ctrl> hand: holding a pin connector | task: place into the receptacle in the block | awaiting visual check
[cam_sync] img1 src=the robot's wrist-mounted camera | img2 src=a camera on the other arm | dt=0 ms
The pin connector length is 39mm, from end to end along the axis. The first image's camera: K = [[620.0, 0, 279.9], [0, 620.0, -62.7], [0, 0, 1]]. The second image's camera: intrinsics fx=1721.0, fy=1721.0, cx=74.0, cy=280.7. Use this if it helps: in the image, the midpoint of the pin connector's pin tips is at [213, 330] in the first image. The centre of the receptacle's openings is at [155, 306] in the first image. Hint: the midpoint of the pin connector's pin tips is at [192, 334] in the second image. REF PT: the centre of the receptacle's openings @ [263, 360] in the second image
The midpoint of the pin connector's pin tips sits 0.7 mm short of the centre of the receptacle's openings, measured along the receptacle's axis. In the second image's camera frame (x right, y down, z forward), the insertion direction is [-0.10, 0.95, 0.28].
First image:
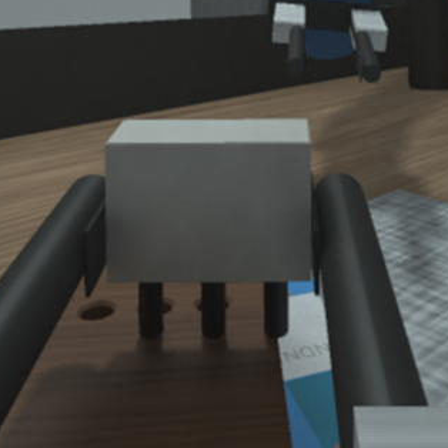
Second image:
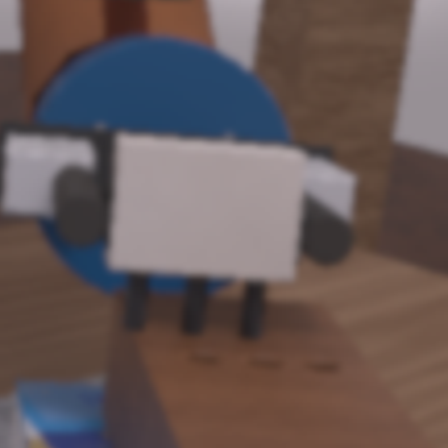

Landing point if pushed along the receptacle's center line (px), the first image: [213, 334]

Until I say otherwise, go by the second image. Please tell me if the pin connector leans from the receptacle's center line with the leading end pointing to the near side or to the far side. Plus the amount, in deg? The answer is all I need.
7 degrees to the near side

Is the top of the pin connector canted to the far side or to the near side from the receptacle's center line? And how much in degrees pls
7 degrees to the far side

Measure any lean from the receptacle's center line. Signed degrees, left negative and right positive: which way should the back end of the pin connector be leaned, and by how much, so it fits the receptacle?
+2°

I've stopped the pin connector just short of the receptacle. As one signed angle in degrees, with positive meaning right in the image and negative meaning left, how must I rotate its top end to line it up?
2°

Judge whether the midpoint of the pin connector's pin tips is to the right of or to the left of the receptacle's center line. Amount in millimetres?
14.9 mm left
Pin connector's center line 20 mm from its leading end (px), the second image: [201, 237]
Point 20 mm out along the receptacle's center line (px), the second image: [276, 264]

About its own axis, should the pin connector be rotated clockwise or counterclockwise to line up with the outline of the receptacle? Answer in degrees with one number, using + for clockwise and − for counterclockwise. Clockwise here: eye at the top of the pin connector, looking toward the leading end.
-5
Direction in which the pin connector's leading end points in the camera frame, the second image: [-0.08, 0.98, 0.16]
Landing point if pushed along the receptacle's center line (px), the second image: [191, 337]

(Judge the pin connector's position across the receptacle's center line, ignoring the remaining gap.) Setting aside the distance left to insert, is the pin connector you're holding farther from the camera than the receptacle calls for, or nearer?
Farther

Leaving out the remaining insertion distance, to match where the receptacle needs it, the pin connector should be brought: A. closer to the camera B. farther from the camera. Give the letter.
A
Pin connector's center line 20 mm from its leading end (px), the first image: [212, 228]
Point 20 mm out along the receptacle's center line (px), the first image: [155, 208]
